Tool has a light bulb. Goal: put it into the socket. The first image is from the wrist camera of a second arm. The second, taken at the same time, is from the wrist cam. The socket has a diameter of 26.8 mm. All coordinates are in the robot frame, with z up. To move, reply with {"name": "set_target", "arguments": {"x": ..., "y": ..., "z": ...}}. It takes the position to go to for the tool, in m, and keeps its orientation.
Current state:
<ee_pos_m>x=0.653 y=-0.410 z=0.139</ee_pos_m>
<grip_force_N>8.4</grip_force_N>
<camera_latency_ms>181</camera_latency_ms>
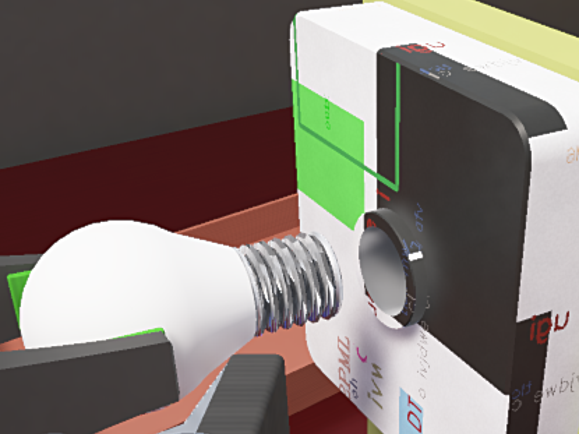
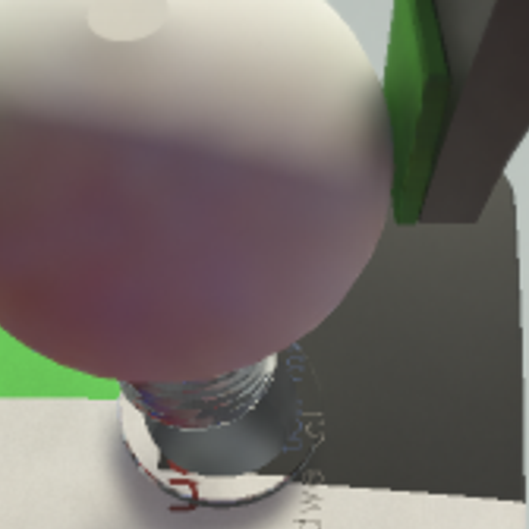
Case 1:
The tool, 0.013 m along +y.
{"name": "set_target", "arguments": {"x": 0.653, "y": -0.397, "z": 0.139}}
